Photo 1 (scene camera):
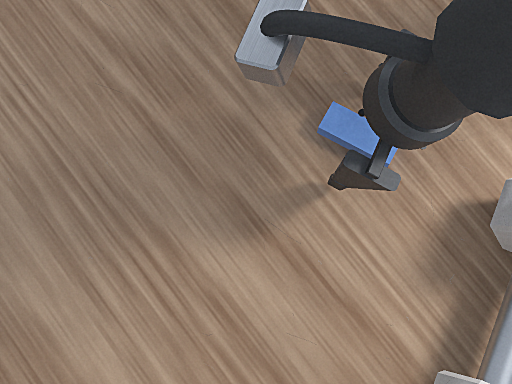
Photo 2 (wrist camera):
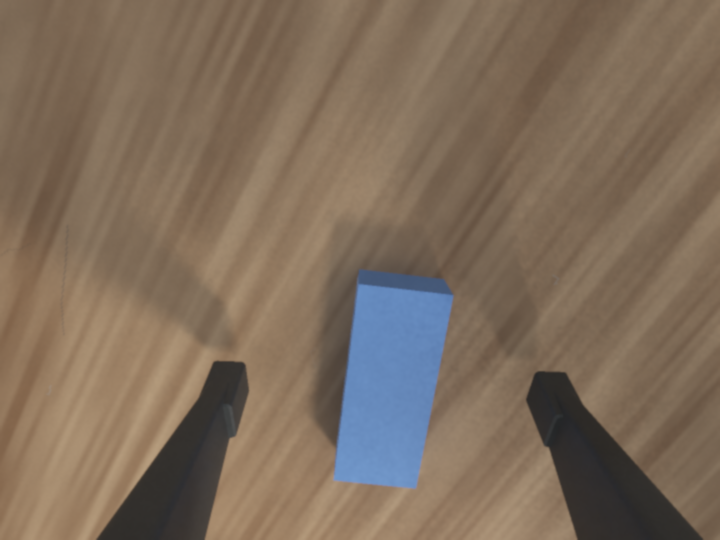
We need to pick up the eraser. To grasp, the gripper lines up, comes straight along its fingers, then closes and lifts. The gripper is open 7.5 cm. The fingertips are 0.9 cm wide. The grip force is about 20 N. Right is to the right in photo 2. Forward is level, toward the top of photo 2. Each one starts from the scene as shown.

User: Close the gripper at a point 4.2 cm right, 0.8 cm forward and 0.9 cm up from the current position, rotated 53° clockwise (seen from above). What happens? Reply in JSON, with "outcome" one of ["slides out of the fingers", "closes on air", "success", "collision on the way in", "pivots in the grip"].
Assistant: {"outcome": "closes on air"}

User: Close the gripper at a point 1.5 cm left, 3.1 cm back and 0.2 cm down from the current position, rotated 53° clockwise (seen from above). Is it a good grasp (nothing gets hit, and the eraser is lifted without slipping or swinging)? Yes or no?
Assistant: No

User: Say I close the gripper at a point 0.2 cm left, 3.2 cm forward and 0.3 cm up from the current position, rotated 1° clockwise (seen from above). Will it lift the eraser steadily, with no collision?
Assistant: No

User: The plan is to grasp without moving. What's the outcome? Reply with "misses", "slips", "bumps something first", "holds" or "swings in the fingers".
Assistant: holds

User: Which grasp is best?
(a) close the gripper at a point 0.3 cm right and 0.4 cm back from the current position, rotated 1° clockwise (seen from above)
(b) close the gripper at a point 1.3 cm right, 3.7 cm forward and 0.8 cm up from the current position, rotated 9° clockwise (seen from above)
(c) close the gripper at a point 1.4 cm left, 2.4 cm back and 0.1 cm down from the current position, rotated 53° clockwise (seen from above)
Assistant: (a)

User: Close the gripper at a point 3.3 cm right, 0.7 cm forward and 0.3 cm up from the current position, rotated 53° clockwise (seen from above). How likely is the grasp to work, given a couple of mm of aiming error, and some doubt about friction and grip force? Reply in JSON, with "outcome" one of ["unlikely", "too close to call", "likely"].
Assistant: {"outcome": "unlikely"}

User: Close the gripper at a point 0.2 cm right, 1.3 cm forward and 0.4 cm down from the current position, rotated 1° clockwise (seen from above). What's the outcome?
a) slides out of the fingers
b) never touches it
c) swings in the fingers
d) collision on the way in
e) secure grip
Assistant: e
